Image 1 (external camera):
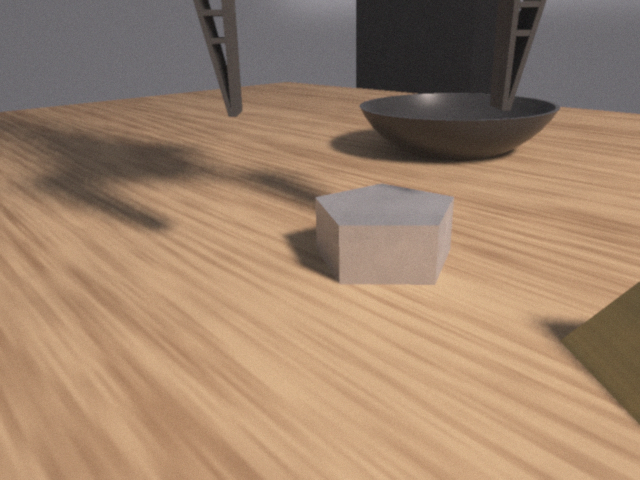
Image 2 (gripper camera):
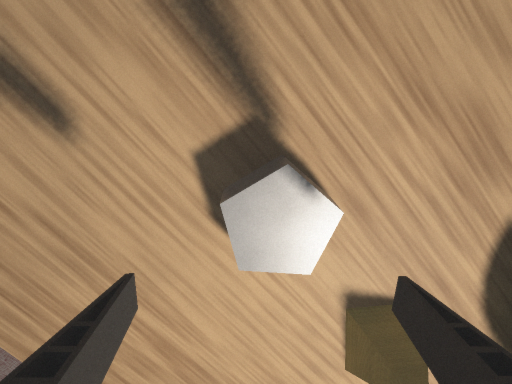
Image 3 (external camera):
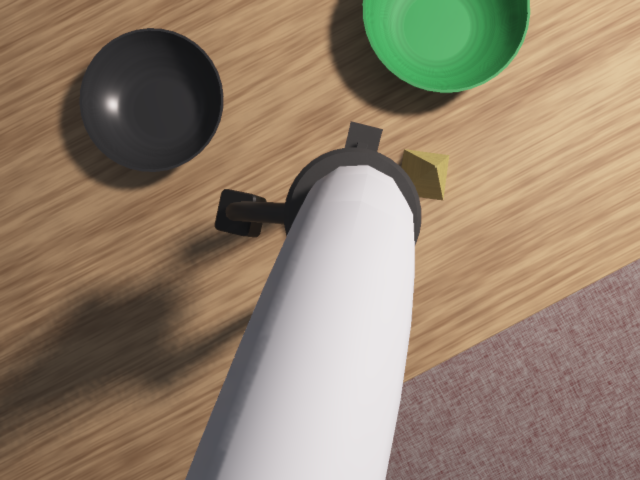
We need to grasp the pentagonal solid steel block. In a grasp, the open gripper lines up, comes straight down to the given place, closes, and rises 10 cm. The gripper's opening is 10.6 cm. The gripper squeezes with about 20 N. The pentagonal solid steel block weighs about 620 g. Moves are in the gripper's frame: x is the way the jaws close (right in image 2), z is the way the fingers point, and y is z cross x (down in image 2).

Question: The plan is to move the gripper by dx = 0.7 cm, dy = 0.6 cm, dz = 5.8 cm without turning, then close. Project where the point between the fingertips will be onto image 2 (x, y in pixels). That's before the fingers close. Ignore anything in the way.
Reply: (272, 240)

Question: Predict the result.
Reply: It's held firmly, and lifts cleanly.

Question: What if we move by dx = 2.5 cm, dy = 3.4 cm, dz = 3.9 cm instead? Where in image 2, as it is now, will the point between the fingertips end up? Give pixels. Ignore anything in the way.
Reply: (303, 301)
